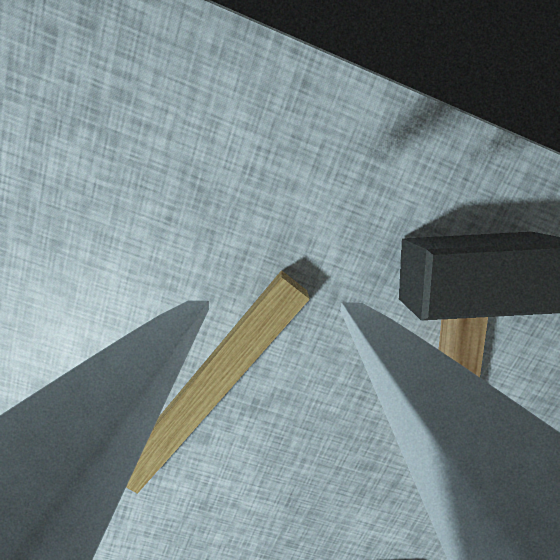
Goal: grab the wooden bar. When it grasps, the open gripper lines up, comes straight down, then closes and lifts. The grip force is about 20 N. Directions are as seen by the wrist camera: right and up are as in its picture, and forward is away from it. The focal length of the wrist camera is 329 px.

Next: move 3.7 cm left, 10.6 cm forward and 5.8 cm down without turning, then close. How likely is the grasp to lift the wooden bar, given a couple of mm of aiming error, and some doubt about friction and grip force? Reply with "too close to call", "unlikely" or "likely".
unlikely

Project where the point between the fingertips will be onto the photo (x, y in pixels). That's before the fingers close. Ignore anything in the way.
(226, 373)

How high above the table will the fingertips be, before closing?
2.9 cm
